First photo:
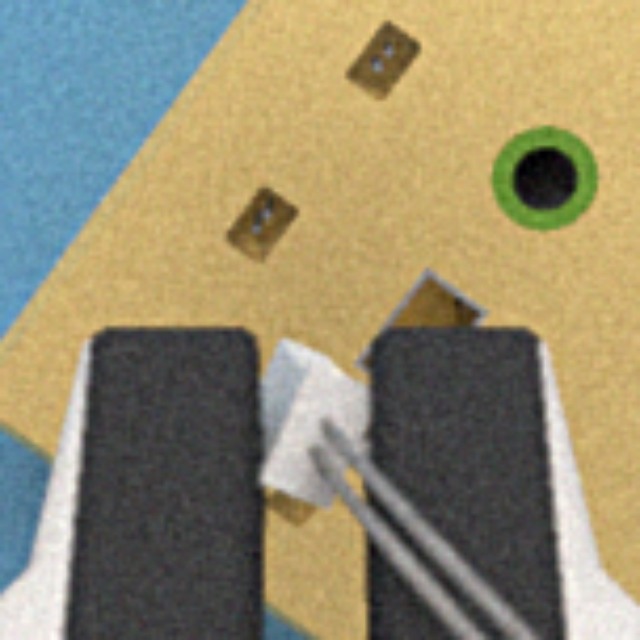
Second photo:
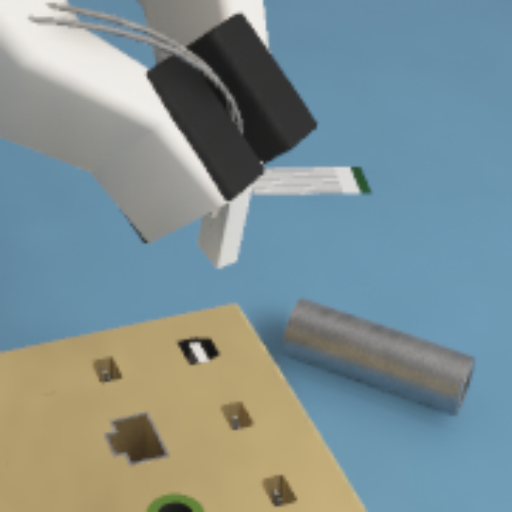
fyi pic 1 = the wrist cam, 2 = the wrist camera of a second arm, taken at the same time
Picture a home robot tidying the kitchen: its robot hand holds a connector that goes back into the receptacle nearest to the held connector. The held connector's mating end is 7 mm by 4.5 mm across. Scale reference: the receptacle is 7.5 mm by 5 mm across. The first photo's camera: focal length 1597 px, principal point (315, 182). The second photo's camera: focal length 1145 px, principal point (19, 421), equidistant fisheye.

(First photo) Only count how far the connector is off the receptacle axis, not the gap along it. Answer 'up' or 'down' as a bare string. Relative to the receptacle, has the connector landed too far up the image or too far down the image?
down
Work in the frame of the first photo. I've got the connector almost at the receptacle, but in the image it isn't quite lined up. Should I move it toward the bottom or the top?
top
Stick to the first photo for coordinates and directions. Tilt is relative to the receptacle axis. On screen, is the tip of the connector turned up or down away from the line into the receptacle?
down
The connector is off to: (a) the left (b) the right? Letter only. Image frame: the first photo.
b
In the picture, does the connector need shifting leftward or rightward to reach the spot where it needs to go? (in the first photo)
It needs shifting leftward.
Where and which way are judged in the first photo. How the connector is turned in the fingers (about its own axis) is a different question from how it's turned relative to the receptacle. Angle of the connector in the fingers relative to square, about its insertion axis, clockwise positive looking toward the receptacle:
+24°
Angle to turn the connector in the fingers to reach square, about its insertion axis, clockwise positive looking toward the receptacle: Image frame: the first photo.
-24°
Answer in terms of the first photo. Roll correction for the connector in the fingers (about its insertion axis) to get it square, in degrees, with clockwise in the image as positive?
-24°
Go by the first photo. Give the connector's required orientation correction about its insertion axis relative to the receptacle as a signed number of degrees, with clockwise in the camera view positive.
12°
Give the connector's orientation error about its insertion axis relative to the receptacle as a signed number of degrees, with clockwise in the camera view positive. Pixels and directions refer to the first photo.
-12°
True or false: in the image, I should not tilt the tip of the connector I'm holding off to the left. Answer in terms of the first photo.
True
